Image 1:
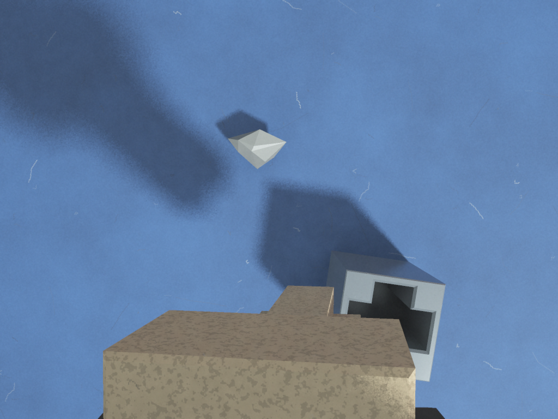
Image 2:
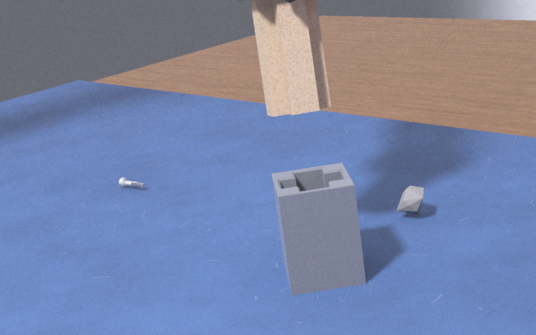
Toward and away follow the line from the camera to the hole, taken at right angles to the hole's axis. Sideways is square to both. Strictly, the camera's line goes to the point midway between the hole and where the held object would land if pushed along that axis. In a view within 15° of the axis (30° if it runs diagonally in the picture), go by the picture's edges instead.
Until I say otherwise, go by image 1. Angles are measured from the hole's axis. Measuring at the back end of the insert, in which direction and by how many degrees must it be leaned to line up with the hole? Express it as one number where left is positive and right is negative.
-7°
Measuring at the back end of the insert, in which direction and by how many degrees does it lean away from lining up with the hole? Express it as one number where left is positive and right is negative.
+7°
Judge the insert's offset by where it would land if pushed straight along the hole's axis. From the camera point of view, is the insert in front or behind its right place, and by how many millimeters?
In front, 19 mm
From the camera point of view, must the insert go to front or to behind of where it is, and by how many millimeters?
To behind, 19 mm
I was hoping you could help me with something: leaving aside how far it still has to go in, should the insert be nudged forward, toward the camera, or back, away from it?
back
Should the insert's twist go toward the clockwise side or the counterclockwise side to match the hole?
clockwise
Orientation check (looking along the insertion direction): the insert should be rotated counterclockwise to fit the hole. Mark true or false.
False
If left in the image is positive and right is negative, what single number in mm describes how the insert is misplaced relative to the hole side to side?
+26 mm
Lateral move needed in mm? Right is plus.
26 mm
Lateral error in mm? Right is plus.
-26 mm
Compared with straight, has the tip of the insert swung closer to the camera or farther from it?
farther
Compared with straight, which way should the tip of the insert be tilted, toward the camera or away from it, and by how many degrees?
Toward the camera, 5°
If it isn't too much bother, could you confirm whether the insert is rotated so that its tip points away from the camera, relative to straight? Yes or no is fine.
Yes
